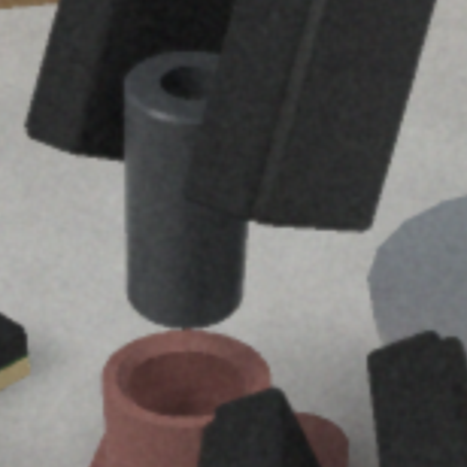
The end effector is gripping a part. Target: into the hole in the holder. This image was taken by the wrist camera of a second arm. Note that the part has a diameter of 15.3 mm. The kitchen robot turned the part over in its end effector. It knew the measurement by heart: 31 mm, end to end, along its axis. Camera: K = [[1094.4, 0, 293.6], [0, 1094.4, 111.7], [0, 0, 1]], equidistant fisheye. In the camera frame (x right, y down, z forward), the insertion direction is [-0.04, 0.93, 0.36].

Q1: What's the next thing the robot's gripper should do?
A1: Tilt the part's back end 12 degrees away from the camera, pivoting on its lower end. Then slide it straight in.
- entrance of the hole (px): (186, 375)
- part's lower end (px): (185, 288)
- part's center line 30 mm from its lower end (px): (191, 90)
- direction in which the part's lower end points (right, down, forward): [-0.08, 0.84, 0.54]
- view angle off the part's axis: 48 degrees
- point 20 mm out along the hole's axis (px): (184, 245)
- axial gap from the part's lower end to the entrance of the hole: 13.7 mm
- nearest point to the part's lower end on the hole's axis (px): (185, 288)
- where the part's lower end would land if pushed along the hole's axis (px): (186, 375)
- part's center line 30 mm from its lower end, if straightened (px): (184, 67)
